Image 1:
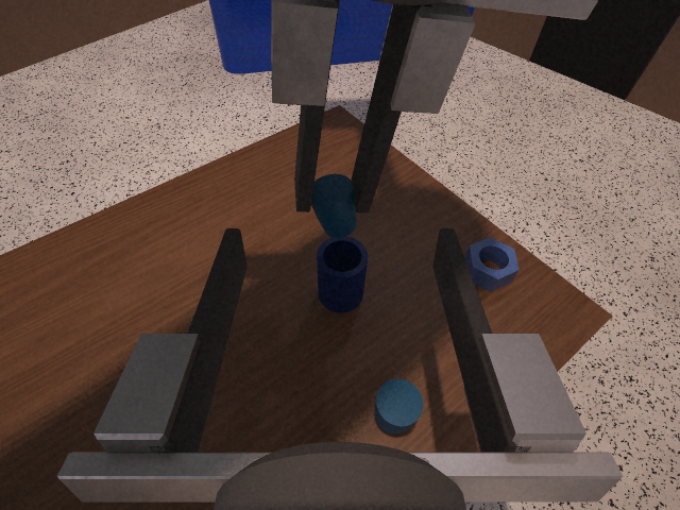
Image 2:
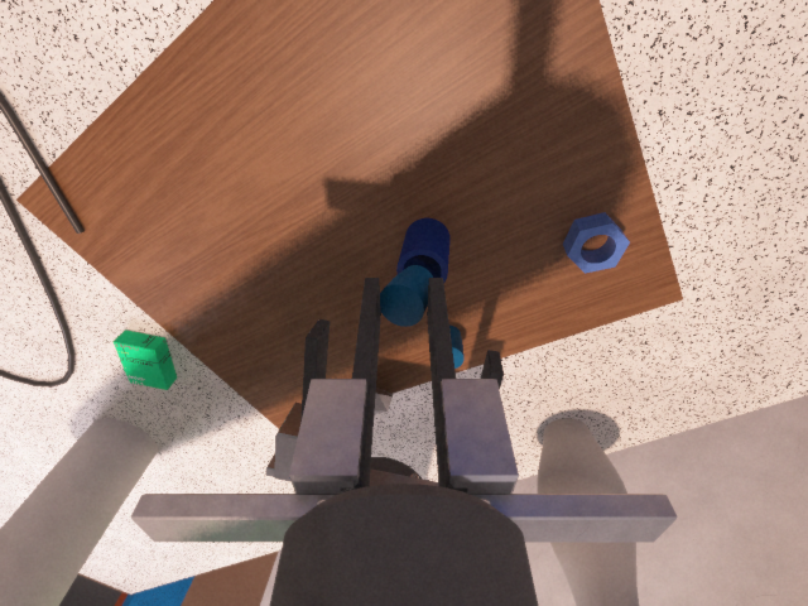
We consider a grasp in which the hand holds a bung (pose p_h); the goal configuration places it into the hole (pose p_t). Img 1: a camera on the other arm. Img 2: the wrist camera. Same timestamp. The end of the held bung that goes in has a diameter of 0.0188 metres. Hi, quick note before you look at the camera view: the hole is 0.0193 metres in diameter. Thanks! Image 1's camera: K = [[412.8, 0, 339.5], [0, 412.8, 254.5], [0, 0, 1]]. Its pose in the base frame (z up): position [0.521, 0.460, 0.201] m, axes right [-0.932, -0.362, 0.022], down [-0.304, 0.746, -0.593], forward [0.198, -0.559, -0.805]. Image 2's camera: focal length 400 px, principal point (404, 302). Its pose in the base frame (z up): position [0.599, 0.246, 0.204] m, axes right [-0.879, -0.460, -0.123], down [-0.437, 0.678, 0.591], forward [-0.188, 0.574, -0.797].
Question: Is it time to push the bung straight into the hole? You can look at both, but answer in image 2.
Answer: No. Swing the bung's tail end 13° right and 3° to the far side, pivoting on its leading end. Shift the bung 1.4 mm right and 5.4 mm to the far side. Then guide it straight in.
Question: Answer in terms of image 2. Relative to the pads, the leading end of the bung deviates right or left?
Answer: right
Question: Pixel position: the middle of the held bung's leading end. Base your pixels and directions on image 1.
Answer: (340, 226)
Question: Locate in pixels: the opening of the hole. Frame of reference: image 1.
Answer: (342, 255)
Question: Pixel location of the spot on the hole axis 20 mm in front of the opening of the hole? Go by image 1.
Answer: (343, 229)
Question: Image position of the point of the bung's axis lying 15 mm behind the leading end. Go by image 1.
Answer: (333, 203)
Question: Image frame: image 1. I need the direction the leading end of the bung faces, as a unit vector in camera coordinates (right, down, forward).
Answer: [0.20, 0.63, 0.75]
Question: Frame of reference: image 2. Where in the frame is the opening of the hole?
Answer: (422, 272)
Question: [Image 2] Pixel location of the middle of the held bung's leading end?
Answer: (417, 280)
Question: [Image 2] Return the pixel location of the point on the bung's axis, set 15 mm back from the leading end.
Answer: (407, 296)
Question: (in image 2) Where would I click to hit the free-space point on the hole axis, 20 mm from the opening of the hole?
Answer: (418, 295)
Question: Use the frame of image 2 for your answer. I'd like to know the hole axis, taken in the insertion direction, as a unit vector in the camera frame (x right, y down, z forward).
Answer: [0.12, -0.59, 0.80]
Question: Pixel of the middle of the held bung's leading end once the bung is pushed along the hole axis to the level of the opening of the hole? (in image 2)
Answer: (420, 262)
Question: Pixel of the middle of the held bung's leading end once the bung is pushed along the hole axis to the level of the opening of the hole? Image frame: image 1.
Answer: (339, 247)
